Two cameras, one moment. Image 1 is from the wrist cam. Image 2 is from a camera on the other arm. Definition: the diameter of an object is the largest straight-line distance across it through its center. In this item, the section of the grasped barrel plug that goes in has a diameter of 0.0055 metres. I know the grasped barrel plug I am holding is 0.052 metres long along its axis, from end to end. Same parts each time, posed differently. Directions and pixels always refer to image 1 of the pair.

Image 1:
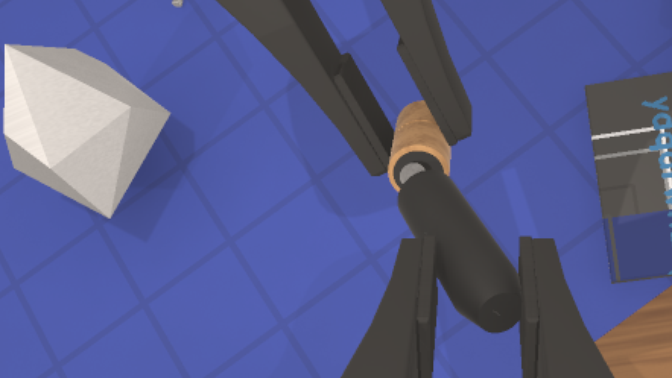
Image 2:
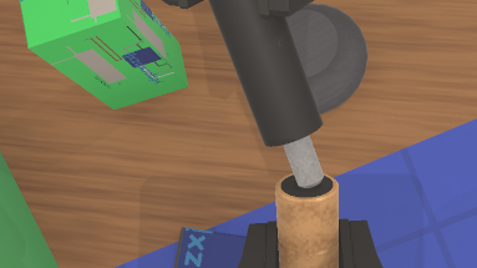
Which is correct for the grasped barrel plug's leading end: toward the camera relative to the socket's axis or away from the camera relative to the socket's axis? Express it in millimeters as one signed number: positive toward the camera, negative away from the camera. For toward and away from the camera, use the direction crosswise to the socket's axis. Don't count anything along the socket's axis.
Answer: +0.3
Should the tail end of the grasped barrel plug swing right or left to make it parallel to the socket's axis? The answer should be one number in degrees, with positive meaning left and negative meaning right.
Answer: +19
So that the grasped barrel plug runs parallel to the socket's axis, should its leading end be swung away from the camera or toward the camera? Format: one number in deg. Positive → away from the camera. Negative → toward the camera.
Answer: -4
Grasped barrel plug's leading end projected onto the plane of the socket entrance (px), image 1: [411, 171]
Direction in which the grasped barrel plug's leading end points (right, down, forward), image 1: [-0.32, -0.51, 0.80]

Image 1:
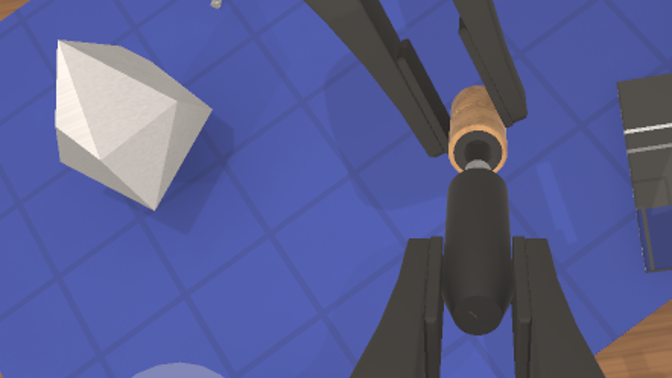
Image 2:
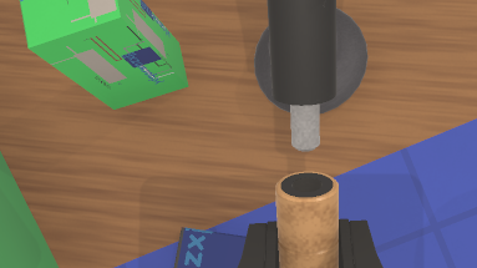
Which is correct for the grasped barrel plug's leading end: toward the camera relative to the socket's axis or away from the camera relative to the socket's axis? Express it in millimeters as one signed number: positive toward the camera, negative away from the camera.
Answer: 0.0
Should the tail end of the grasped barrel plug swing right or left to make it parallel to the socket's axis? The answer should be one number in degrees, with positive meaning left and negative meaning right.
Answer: 0
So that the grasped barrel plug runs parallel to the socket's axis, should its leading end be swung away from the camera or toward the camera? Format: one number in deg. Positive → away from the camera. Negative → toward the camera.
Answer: 0
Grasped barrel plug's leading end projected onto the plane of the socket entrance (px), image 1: [477, 152]
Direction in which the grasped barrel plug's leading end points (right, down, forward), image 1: [0.02, -0.53, 0.85]

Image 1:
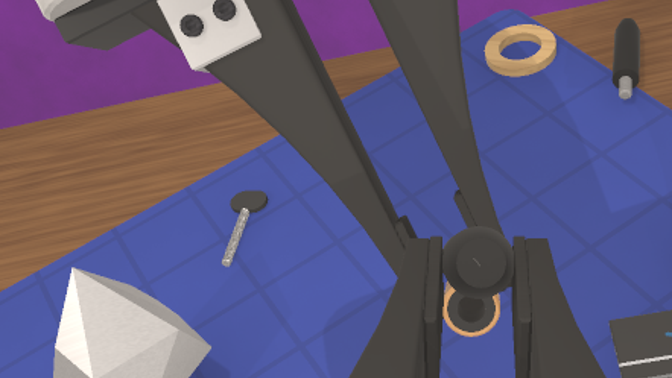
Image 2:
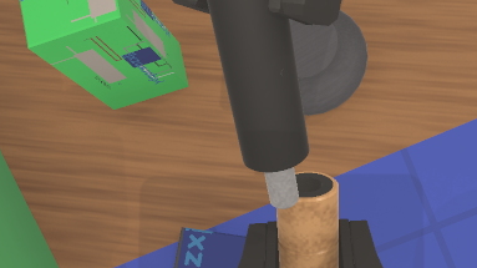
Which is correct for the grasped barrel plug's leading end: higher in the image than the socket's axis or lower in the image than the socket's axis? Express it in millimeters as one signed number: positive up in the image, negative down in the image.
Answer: +11.2
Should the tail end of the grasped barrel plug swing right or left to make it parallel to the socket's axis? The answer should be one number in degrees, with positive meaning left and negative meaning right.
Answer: +3
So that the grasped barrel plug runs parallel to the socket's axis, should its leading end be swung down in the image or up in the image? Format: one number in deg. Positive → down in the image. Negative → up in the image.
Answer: -9
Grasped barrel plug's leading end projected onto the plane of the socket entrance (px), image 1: [468, 258]
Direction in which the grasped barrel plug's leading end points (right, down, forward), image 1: [-0.03, -0.01, 1.00]
